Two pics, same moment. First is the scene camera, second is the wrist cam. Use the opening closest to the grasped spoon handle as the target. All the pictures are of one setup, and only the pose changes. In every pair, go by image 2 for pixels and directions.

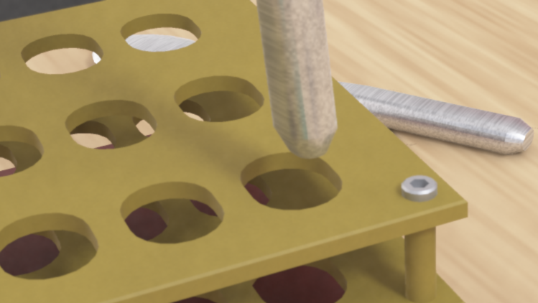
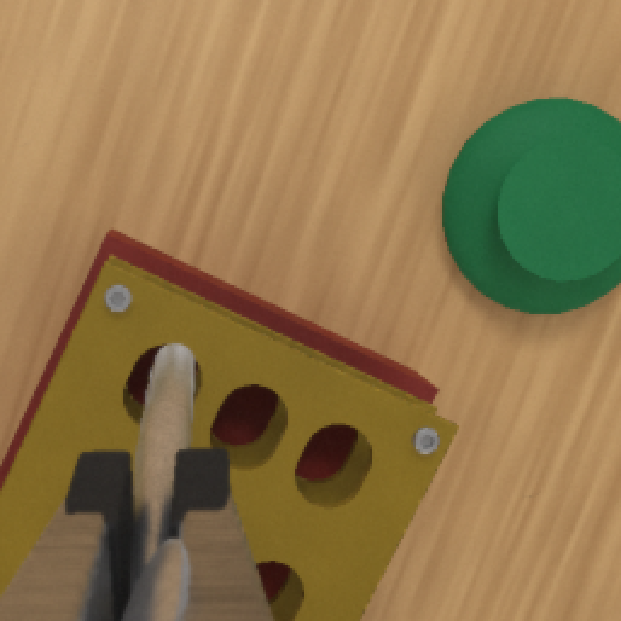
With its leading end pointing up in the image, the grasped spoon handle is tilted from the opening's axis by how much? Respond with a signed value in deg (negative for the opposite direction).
7
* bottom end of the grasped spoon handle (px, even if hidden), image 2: [172, 366]
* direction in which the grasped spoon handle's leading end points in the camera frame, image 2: [0.00, -0.28, 0.96]

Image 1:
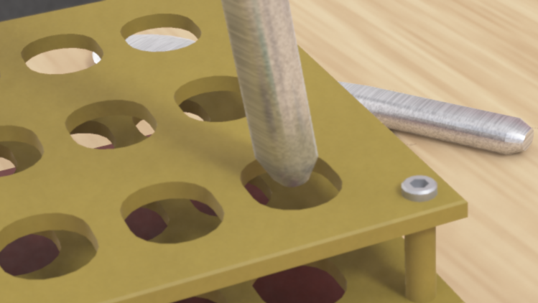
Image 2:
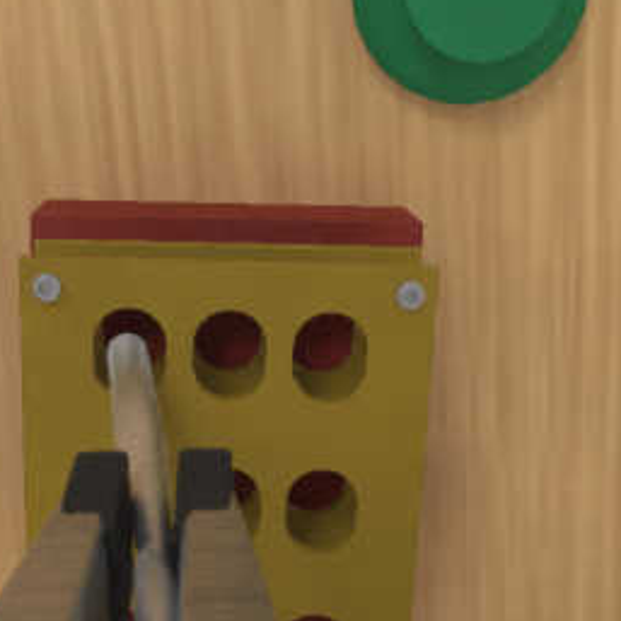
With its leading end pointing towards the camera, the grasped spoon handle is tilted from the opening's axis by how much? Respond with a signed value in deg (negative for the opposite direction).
0
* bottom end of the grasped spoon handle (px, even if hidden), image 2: [128, 356]
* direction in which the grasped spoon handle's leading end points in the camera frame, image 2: [-0.10, -0.31, 0.95]

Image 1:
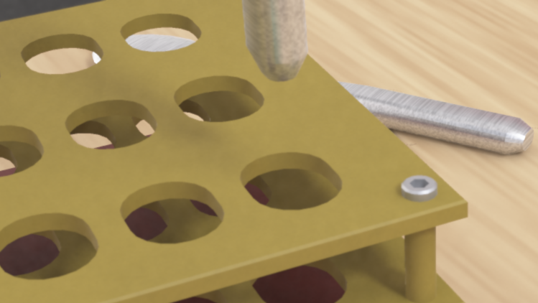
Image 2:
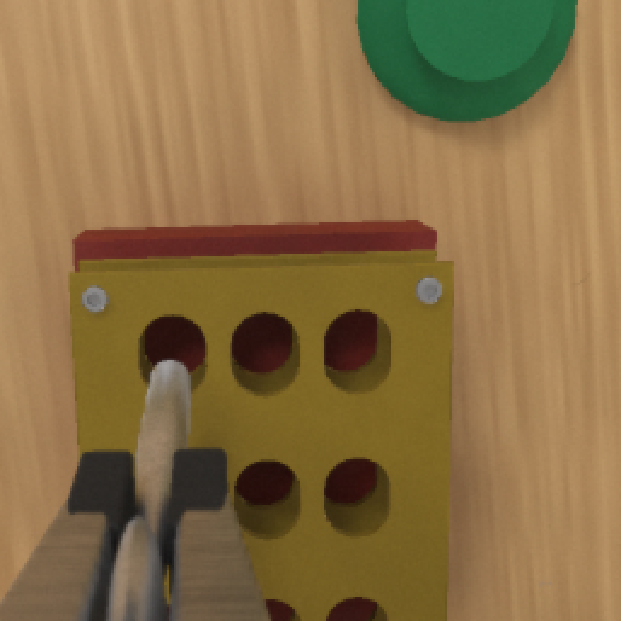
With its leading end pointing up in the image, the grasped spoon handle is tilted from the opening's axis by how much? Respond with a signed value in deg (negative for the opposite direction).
0
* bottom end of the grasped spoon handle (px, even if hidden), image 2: [171, 384]
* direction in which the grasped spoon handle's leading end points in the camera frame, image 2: [0.00, -0.23, 0.97]

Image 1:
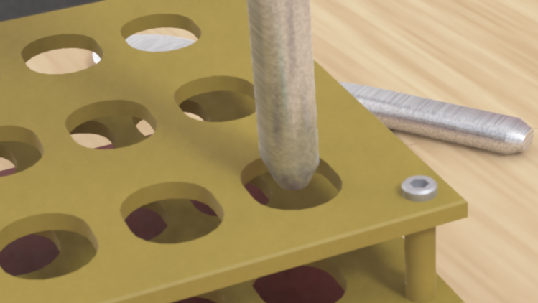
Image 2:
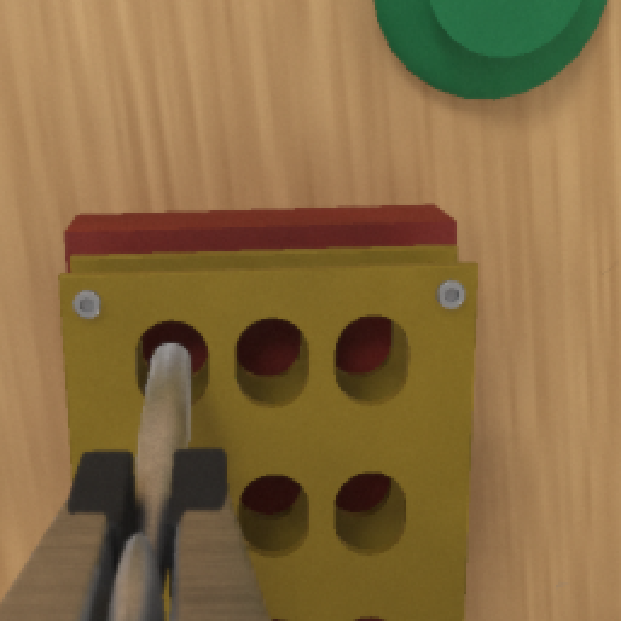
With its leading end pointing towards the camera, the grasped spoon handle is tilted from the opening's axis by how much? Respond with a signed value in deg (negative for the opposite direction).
0
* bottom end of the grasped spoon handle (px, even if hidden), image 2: [172, 366]
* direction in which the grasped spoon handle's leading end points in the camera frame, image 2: [0.00, -0.28, 0.96]

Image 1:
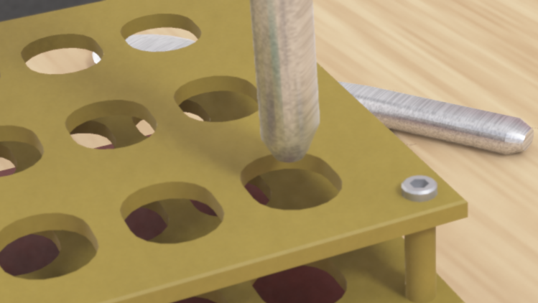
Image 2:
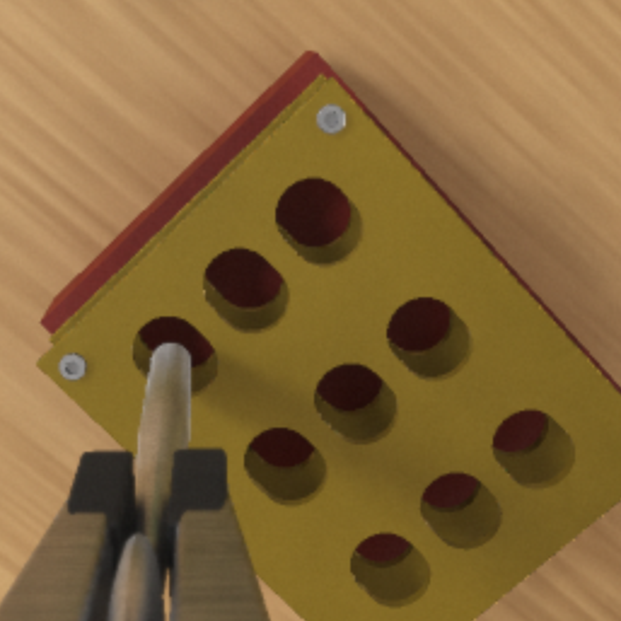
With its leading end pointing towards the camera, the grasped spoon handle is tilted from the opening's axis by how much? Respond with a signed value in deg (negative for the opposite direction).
0
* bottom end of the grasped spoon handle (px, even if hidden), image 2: [172, 366]
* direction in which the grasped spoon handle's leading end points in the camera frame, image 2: [0.00, -0.28, 0.96]

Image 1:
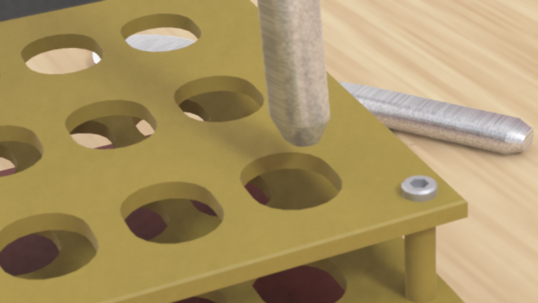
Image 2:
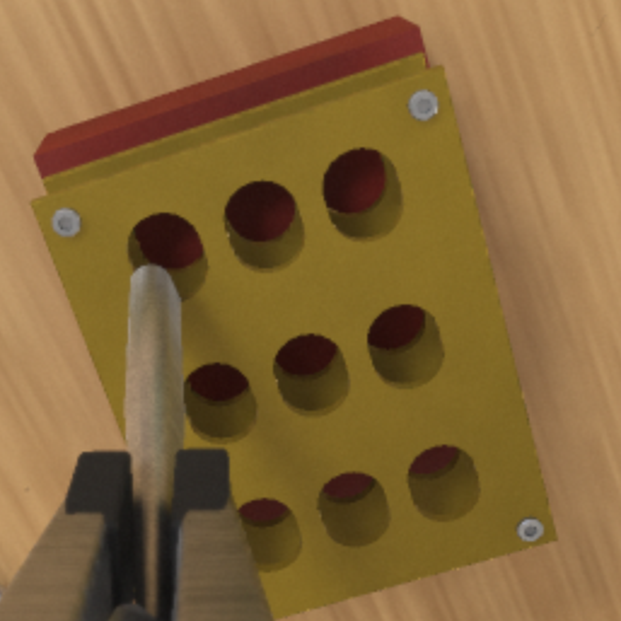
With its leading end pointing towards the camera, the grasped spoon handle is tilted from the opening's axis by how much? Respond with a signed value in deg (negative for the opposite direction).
8
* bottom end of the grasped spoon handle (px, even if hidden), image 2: [155, 283]
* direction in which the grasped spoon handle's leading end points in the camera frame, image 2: [-0.04, -0.50, 0.86]
